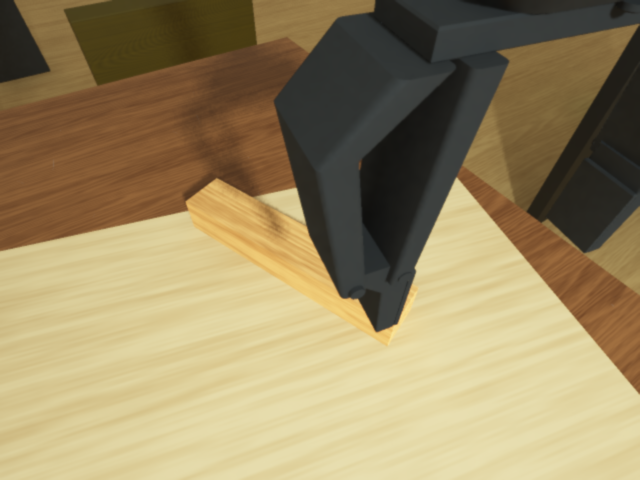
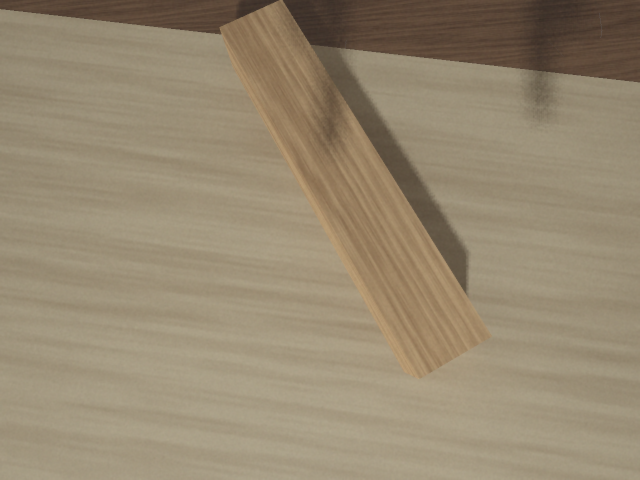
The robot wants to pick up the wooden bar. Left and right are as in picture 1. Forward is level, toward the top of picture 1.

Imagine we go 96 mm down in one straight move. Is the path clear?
Yes
